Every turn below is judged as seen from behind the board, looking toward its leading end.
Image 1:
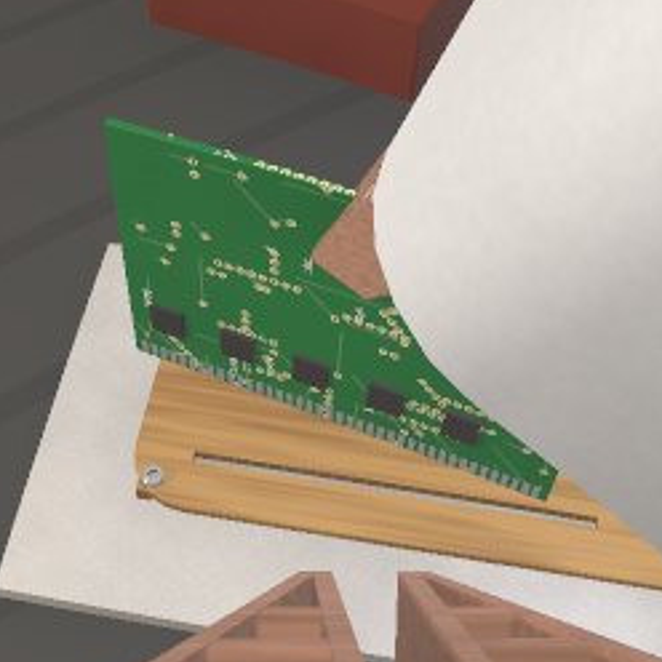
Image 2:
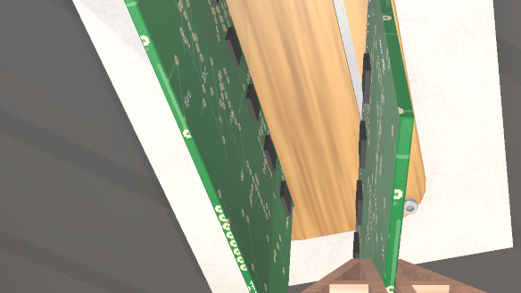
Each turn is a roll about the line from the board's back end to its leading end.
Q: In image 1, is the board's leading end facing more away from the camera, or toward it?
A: Away
